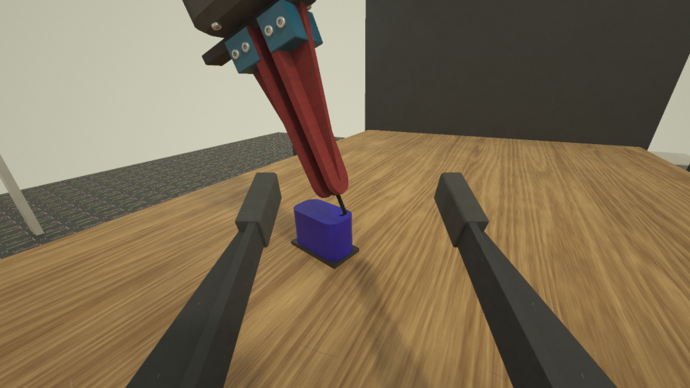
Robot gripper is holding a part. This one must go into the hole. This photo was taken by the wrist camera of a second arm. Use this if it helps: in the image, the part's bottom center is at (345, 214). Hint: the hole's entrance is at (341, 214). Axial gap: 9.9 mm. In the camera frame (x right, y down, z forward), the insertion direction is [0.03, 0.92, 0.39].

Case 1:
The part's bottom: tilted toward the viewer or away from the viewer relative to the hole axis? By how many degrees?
Hard to tell from this view: probably between 15.0° toward and 13.0° away. A closer look or another angle would help.
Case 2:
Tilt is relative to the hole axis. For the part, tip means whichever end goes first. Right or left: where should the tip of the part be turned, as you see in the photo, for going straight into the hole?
left
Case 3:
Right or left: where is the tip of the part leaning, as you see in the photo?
right
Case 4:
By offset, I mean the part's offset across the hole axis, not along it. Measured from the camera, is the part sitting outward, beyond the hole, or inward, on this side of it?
Inward
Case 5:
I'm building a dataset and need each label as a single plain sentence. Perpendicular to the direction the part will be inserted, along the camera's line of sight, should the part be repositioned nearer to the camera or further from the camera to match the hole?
It should be repositioned further from the camera.
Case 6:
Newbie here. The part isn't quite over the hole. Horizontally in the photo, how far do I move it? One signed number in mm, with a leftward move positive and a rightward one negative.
+2.8 mm
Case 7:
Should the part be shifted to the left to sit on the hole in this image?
Yes
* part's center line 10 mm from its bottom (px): (340, 200)
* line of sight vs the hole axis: 62.5°
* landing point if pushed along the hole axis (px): (345, 227)
